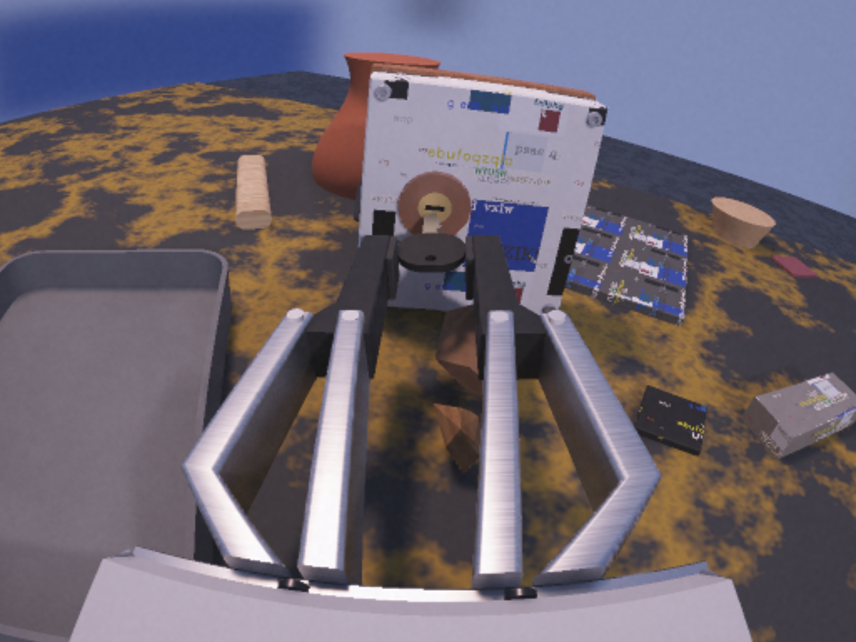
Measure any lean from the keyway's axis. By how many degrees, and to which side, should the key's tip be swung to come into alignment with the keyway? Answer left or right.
4 degrees, left
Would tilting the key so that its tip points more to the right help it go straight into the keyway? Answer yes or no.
no
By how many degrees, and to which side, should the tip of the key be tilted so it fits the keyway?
4° to the left
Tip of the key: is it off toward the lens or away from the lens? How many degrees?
Toward the lens, 2°
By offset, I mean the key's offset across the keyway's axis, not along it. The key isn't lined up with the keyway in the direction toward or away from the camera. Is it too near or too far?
Too far
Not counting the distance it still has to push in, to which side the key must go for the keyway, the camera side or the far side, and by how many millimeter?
To the camera side, 3 mm.
